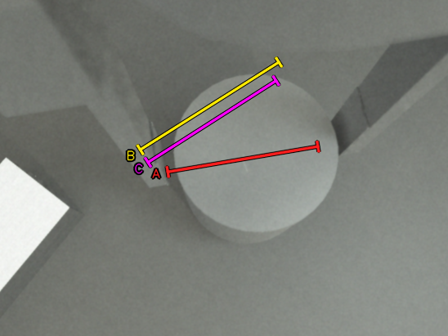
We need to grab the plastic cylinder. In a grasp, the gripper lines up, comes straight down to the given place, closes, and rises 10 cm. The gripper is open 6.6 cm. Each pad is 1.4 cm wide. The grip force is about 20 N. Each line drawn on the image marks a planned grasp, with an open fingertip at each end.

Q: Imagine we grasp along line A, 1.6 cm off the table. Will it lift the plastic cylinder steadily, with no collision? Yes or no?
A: Yes
